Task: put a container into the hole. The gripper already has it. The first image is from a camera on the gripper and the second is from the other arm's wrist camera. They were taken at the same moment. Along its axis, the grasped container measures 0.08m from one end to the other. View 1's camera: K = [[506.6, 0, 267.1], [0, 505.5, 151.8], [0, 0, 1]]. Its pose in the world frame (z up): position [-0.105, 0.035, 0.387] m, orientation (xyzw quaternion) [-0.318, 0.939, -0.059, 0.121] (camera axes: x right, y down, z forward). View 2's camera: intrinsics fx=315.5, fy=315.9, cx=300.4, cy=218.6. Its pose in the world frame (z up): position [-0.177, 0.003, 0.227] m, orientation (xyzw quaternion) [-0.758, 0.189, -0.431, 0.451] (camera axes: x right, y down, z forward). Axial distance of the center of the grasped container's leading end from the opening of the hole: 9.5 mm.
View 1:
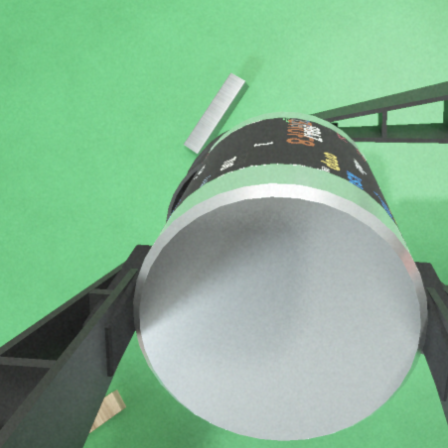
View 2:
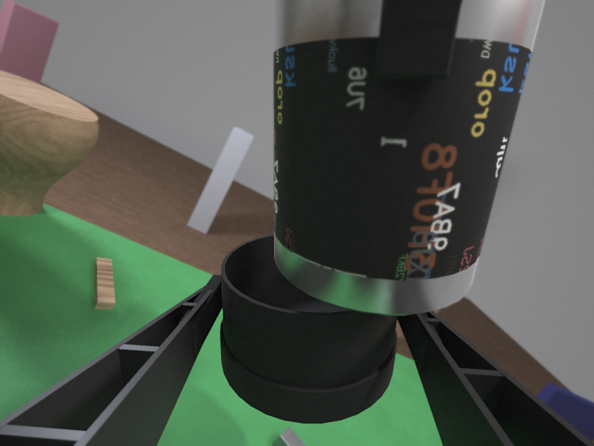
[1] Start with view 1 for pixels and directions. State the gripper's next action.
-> Swing the container's back end 3 degrees to the left, pivoting on its leading end. Move the container 8.3 mm to the left and 23.0 mm further from the camera. Then push it straight in.
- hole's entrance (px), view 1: [252, 235]
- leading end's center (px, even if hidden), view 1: [285, 197]
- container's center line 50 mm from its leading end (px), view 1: [281, 262]
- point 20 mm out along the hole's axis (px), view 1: [245, 258]
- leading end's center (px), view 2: [367, 259]
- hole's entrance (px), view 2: [311, 262]
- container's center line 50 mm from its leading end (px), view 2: [384, 109]
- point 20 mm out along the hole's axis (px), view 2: [313, 216]
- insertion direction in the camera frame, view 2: [-0.04, 0.95, 0.31]
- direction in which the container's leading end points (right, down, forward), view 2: [-0.03, 0.93, 0.36]
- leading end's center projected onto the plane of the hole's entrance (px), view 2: [364, 283]
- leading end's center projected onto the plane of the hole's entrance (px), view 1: [286, 188]
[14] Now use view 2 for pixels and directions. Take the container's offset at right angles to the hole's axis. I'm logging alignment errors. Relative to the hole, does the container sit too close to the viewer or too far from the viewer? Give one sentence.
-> It sits too close to the viewer.
